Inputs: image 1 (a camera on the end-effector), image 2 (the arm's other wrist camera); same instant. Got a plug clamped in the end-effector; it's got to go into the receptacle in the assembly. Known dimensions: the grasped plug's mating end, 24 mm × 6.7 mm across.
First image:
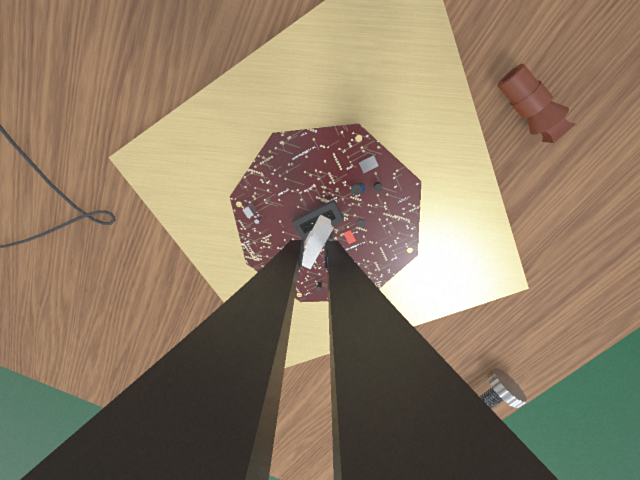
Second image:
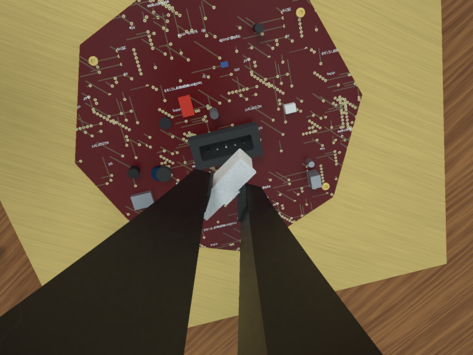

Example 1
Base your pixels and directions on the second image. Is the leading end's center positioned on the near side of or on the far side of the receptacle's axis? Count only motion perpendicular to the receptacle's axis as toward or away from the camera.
Far side
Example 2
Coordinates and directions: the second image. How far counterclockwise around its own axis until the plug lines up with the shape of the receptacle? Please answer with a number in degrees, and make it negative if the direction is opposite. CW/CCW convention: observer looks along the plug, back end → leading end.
-34
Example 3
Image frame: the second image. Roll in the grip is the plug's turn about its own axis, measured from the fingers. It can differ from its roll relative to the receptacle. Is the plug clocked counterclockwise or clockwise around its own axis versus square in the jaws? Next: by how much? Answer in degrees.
26° clockwise
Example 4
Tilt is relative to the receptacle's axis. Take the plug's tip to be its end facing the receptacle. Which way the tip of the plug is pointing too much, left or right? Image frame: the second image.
It points too much to the right.
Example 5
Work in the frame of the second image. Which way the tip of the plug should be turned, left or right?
It should be turned to the left.
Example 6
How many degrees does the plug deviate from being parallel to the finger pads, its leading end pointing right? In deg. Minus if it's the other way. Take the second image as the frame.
0
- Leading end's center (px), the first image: x=315, y=235
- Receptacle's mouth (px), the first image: x=317, y=221
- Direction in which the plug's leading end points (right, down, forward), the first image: [0.00, -0.37, 0.93]
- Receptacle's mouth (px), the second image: x=226, y=148
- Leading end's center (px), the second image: x=224, y=174
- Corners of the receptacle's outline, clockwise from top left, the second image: x=198, y=146, x=251, y=134, x=254, y=149, x=202, y=161
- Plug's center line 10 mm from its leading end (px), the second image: x=223, y=184
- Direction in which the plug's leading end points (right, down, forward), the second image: [0.00, -0.37, 0.93]
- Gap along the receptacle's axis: 29 mm
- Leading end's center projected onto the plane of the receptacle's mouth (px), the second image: x=220, y=152
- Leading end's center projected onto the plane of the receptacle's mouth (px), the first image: x=320, y=217
